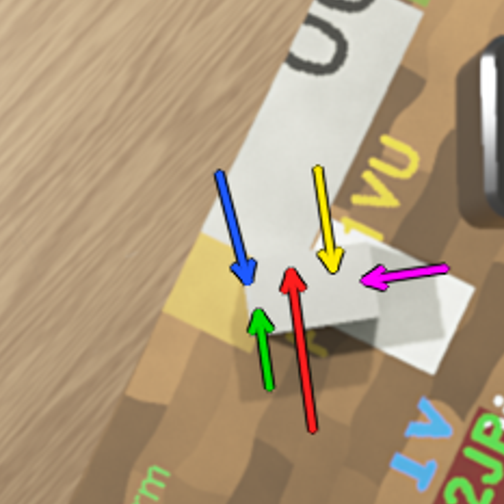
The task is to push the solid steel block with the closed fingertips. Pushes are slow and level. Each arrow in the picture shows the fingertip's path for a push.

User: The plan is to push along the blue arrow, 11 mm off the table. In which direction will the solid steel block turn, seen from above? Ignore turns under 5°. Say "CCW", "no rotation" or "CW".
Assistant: CCW
